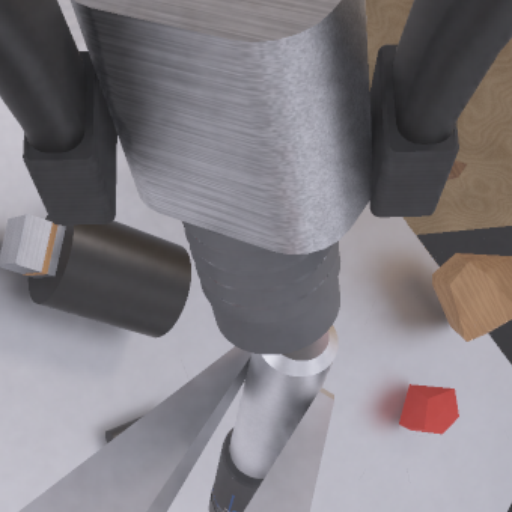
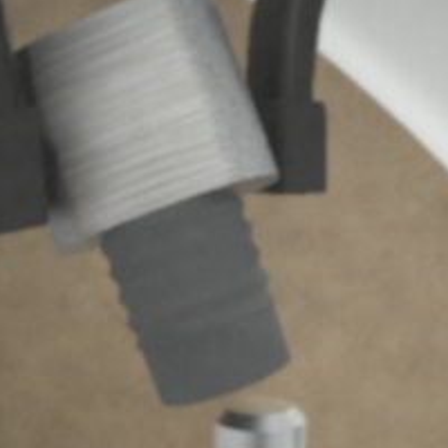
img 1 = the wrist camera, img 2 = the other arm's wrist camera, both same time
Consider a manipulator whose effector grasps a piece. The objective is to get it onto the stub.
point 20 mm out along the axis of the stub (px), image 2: (260, 276)
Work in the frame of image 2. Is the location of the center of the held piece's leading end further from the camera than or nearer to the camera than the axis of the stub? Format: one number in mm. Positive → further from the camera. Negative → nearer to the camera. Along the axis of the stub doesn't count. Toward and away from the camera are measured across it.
+0.4
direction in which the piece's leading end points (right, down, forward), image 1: [0.15, 0.53, 0.84]
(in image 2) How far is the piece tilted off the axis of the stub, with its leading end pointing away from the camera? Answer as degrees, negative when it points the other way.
-1
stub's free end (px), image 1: (299, 333)
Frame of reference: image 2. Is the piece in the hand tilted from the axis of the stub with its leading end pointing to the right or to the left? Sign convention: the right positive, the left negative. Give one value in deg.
+18
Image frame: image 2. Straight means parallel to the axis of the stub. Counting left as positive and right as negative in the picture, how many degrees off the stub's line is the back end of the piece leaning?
18°
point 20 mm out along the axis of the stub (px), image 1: (321, 269)
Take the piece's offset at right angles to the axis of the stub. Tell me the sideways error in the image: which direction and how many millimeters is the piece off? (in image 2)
Left, 5.3 mm
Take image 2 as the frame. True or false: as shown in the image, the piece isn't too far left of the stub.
False
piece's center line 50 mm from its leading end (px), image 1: (222, 33)
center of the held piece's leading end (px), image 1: (277, 305)
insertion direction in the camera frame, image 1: [-0.12, 0.39, 0.91]
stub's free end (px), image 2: (260, 405)
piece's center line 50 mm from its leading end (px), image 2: (121, 80)
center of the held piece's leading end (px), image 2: (225, 379)
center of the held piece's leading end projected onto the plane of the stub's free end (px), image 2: (226, 404)
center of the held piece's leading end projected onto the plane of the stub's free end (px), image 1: (273, 317)
